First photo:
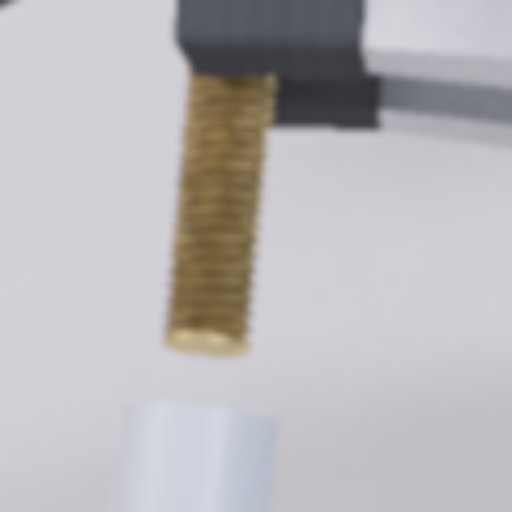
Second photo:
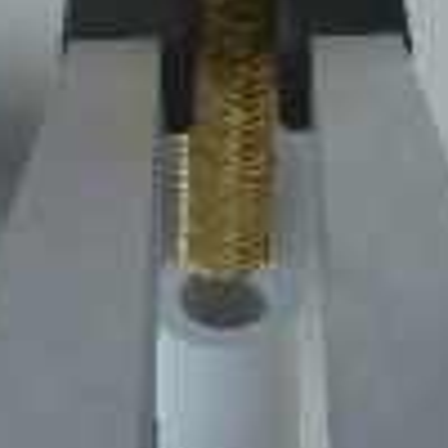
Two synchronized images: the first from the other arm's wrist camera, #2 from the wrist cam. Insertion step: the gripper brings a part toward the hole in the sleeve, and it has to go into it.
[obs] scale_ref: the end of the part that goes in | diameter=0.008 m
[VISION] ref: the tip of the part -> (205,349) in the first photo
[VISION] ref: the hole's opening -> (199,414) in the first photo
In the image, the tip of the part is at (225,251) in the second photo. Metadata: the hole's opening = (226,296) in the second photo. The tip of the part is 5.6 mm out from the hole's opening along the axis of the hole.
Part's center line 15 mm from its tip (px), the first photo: (221,179)
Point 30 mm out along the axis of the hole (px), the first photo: (233,74)
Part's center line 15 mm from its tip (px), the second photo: (229,118)
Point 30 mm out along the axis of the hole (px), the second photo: (220,29)
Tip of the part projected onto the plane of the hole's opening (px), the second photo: (226,296)
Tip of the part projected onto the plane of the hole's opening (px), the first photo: (199,414)
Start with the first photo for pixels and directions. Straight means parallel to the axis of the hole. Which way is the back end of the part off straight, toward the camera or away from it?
Away from the camera, by 2.4°.
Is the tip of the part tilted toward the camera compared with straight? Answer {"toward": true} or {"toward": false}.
{"toward": true}
